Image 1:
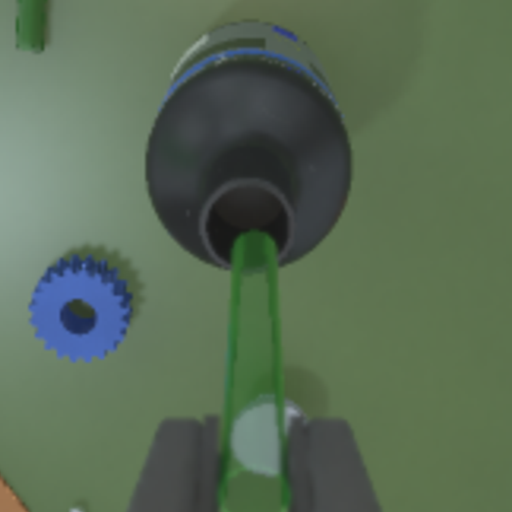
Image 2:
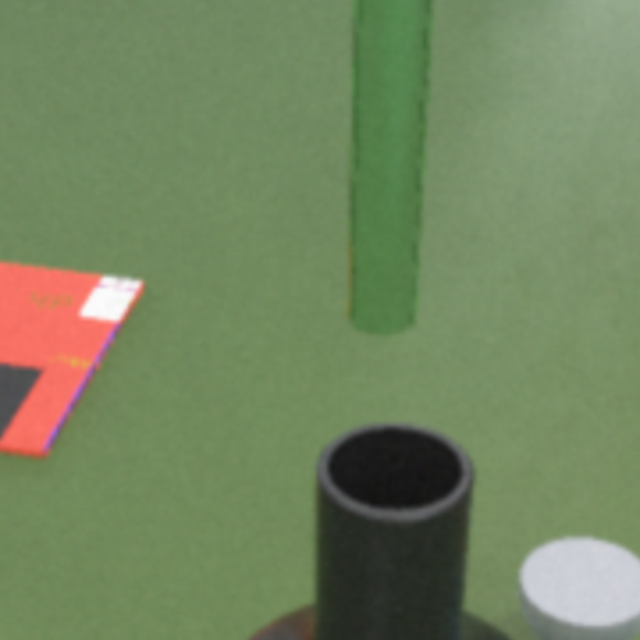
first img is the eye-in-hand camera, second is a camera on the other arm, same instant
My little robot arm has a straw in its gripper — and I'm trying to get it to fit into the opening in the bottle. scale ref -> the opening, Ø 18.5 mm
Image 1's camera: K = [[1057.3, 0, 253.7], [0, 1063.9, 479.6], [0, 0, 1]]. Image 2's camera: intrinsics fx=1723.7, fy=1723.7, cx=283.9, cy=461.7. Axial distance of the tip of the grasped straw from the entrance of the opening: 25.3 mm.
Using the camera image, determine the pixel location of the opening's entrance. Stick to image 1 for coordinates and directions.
(247, 227)
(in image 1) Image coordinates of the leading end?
(254, 252)
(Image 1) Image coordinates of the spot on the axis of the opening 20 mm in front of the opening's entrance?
(247, 256)
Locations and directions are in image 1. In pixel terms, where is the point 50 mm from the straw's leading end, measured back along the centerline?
(254, 352)
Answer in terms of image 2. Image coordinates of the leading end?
(381, 316)
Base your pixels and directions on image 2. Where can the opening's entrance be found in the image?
(395, 467)
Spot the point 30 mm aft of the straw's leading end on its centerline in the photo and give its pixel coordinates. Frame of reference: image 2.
(389, 97)
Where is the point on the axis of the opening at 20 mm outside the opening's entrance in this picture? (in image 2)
(400, 345)
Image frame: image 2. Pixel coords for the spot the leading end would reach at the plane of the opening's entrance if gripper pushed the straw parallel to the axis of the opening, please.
(376, 474)
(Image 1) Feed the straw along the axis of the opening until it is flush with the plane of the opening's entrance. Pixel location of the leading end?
(254, 216)
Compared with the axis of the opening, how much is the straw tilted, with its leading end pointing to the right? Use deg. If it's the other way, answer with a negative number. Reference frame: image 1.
0
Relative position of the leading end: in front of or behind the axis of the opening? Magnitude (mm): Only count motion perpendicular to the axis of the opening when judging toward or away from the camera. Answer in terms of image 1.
In front, 2.5 mm
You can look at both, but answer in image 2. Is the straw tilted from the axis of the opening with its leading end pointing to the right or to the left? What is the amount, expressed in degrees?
0 degrees
